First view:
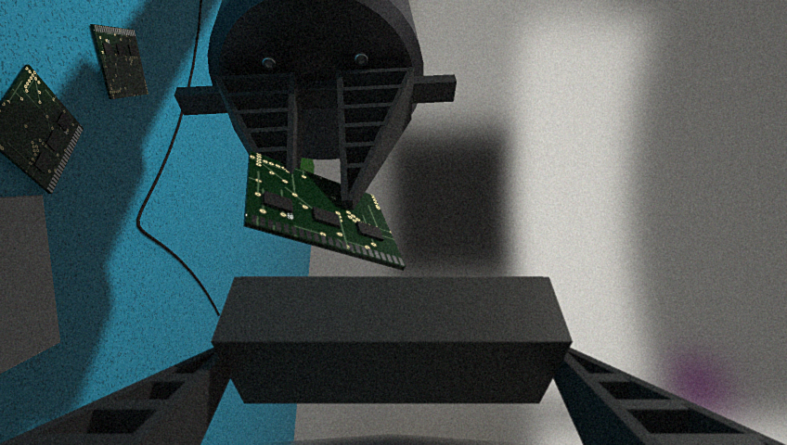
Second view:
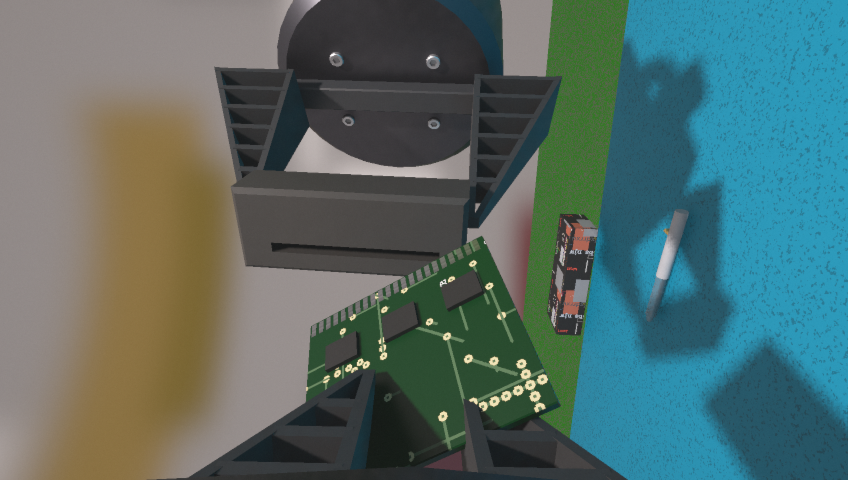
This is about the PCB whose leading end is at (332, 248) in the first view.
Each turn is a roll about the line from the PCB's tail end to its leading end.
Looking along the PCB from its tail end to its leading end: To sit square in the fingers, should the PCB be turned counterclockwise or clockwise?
clockwise
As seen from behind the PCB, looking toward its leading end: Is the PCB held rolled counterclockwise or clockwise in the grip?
counterclockwise
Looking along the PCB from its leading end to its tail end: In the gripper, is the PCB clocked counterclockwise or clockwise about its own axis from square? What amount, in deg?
clockwise, 30.2 degrees
